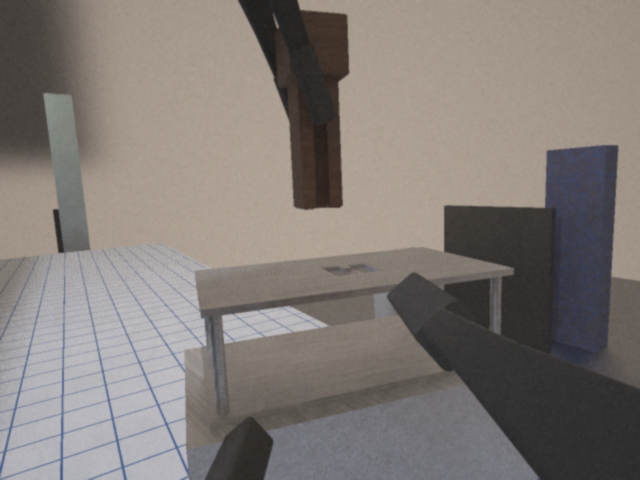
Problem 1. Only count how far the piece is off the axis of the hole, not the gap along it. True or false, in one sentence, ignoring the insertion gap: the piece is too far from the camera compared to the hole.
True, it is too far from the camera.
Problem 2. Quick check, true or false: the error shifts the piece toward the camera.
False
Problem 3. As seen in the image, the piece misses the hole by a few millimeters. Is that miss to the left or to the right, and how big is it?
To the left, 16.3 mm
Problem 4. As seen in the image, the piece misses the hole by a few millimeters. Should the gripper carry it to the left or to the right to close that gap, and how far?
To the right, 16.3 mm
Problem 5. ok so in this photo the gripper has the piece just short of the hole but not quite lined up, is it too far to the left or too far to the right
too far to the left
